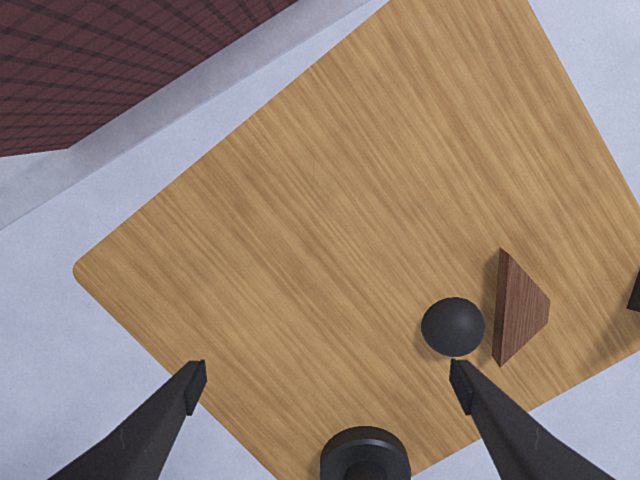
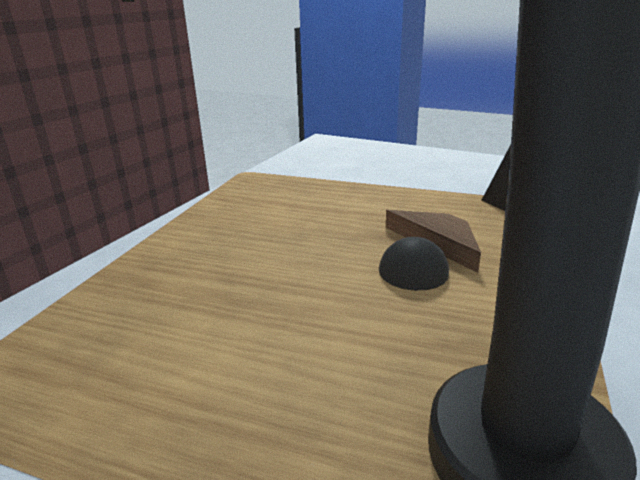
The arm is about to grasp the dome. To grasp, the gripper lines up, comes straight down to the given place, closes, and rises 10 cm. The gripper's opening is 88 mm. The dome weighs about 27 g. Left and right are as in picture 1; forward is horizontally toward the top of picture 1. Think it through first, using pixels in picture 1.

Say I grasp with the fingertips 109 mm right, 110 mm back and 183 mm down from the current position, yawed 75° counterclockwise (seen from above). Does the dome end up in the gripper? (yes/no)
Open fingertips: [433, 392] and [468, 307]
Their height above the table: 17 mm
Way in: clear.
The fingers overlap it by 10 mm from their tips.
They meet a corner or a slope.
That's too steep for friction to hold.
Answer: no
